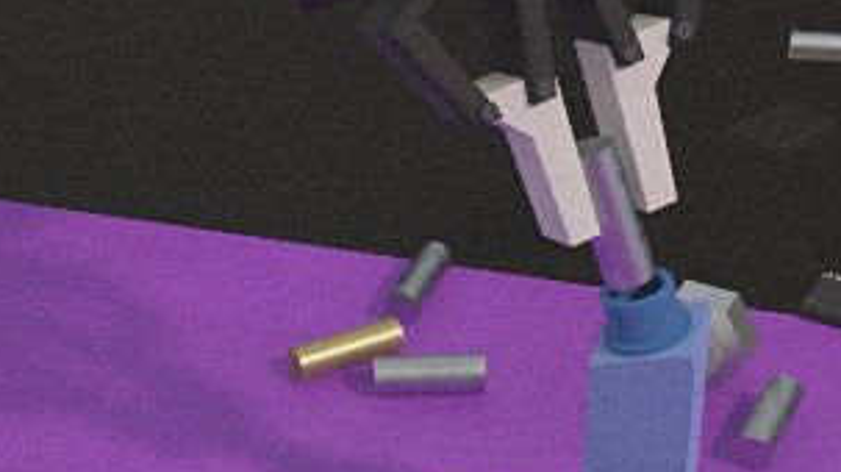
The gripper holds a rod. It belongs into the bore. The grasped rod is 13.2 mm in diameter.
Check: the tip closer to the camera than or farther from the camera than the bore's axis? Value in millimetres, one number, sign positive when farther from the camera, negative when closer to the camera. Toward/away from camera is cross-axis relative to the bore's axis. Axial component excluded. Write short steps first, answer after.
Tip at [631, 277], bore at [636, 286]
Gap along the axis ≈ 2.2 mm
Pushed straight in, it lands at [633, 284]
Its miss has a component of 2.4 px farther from the camera
Scale that way ≈ 1.87 px/mm
Offset = 2.4 / 1.87 = 1.3 mm
=> 1.3
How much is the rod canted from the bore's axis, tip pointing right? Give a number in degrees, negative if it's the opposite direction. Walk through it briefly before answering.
Tip at [631, 277]
30 mm back along its center line: [595, 171]
If it were straight, that would be at [602, 172]
The difference has a component of 6.4 px left
At about 4.12 px/mm, that's 6.4 / 4.12 = 1.6 mm
Its tail end leans asin(1.6 / 30) = 3° that way, so its tip points right
=> 3
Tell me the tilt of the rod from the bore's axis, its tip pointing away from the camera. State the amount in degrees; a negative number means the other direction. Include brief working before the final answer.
Tip at [631, 277]
30 mm back along its center line: [595, 171]
If it were straight, that would be at [602, 172]
The difference has a component of 3.2 px farther from the camera
At about 1.7 px/mm, that's 3.2 / 1.7 = 1.9 mm
Its tail end leans asin(1.9 / 30) = 4° that way, so its tip points closer to the camera
=> -4
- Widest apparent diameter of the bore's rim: 54 px
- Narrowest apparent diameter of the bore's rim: 25 px
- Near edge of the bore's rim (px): [639, 298]
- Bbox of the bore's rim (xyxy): [610, 272, 662, 300]
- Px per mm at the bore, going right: 4.0
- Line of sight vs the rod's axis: 66 deg
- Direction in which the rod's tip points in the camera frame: [0.33, 0.86, 0.40]
